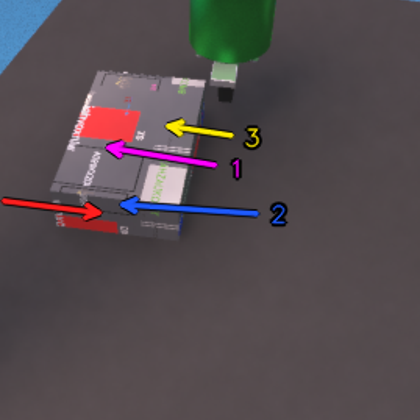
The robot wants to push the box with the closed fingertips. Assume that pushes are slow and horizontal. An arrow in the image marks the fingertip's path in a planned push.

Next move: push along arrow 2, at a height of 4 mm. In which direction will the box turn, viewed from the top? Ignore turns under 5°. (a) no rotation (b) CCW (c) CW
c
